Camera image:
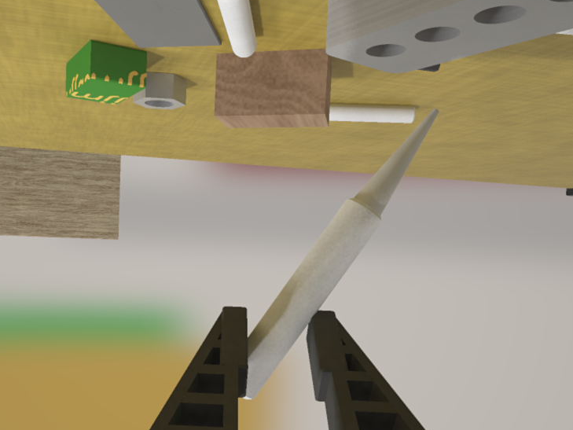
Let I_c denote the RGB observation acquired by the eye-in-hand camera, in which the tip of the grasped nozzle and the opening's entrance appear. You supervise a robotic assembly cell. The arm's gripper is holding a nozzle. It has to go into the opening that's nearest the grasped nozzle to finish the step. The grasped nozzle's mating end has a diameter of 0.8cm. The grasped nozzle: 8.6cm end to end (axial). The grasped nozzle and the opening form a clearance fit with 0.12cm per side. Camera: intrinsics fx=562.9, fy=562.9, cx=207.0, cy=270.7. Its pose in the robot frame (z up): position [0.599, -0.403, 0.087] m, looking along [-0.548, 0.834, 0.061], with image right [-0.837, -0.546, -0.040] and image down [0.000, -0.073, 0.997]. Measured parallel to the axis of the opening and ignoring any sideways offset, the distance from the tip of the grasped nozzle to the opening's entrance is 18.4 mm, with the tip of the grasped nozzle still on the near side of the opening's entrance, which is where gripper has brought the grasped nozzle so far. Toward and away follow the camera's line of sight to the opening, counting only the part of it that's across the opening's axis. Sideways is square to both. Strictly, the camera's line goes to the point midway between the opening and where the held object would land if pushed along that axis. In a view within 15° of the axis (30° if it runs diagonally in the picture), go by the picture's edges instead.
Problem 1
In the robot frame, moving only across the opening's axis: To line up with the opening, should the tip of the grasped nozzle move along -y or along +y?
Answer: +y

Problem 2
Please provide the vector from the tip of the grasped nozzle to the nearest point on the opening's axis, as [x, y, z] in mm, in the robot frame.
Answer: [0.3, 0.9, 0.0]

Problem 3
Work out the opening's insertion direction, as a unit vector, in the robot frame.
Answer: [0.00, 0.00, -1.00]

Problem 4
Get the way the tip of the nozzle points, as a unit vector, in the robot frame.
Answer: [-0.43, -0.32, -0.84]

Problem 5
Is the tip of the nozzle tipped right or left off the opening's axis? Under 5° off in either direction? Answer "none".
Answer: Right

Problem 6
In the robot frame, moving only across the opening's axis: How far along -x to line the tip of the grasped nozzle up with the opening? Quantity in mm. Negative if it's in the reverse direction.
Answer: 0

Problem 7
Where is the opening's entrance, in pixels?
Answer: [437, 34]

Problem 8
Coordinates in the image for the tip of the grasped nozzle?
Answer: [436, 110]

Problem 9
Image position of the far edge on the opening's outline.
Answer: [436, 41]

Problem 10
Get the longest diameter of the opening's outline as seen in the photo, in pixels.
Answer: 46

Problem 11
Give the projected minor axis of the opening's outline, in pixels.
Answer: 15

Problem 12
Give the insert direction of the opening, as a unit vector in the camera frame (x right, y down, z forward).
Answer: [0.04, -1.00, -0.06]

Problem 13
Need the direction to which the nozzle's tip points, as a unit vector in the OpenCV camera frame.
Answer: [0.57, -0.82, -0.08]

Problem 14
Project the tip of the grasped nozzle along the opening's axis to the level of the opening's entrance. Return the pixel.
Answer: [441, 33]
